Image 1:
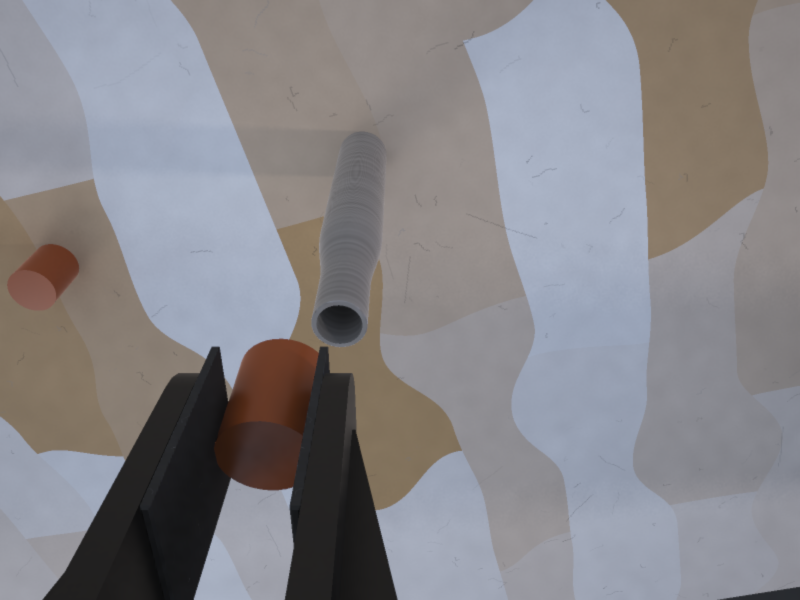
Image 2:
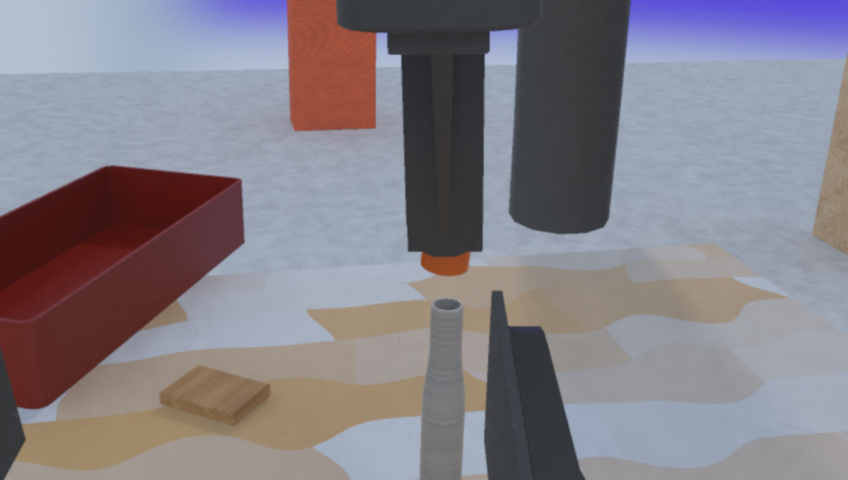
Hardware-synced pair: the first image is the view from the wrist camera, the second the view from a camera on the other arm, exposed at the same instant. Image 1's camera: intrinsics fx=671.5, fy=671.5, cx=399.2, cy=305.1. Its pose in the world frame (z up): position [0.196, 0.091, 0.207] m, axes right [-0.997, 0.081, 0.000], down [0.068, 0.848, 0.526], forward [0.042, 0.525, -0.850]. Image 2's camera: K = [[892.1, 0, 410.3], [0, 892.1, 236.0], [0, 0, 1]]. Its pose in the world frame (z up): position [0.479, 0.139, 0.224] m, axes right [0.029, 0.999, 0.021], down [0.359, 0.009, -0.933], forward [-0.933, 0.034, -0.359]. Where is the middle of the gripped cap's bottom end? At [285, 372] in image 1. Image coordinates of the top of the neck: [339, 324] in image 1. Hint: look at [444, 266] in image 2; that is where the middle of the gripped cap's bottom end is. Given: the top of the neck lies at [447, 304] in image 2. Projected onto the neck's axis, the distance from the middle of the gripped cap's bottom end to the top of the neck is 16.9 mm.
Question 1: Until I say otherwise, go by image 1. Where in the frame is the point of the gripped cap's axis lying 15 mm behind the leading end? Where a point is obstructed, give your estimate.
[270, 437]
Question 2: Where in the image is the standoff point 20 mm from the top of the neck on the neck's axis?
[330, 390]
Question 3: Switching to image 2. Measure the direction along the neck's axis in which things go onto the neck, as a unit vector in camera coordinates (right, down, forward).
[-0.02, 0.93, 0.36]
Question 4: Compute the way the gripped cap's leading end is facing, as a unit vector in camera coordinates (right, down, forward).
[-0.10, 0.92, 0.38]
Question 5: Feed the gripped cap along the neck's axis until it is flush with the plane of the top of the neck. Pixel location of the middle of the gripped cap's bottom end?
[442, 314]
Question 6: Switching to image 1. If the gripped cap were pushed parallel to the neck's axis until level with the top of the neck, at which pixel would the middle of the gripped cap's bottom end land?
[298, 318]
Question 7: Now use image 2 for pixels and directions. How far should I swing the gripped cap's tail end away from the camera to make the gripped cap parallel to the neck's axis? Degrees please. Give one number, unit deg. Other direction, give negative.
1
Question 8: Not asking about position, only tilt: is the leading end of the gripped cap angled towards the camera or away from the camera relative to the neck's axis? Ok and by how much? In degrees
away, 1 deg
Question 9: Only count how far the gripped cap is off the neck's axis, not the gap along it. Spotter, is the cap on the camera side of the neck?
Yes
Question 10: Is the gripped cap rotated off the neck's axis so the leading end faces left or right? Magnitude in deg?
left, 5 deg
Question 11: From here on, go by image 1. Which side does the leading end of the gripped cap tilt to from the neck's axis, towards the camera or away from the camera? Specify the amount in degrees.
towards, 5 deg
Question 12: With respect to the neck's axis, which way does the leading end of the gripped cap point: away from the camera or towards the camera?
towards
